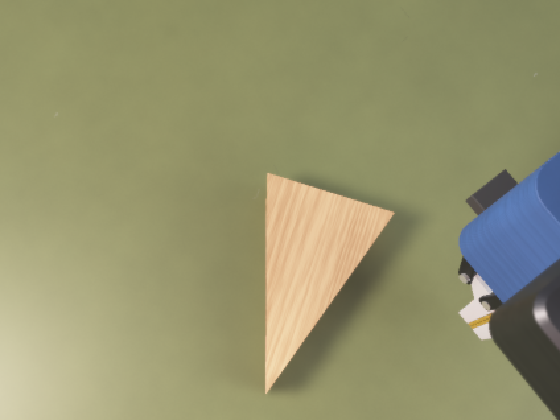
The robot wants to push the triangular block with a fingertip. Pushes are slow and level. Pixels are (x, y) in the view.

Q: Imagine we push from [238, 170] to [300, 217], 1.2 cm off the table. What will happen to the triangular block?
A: It slides, and turns clockwise by about 20° (seen from above).
